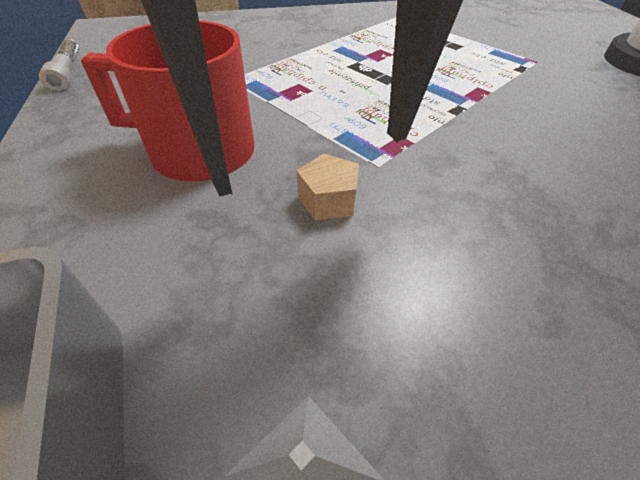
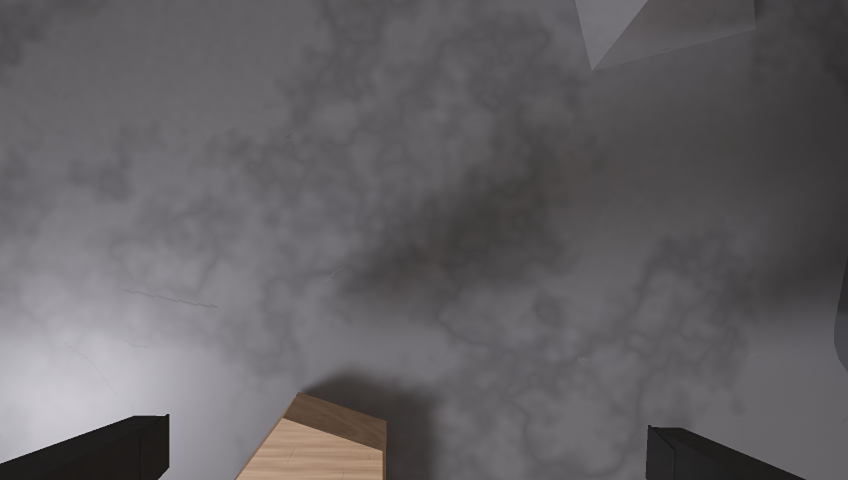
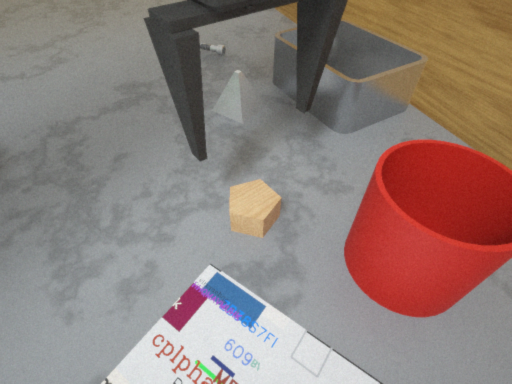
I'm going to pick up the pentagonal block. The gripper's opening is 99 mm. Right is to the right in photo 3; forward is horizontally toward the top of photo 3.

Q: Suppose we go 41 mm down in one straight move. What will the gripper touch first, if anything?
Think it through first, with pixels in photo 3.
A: Path of the gripper's tip: [255, 131] to [255, 168]
Height above the table: 63 mm to 22 mm
Nothing is in the way.
Answer: Nothing
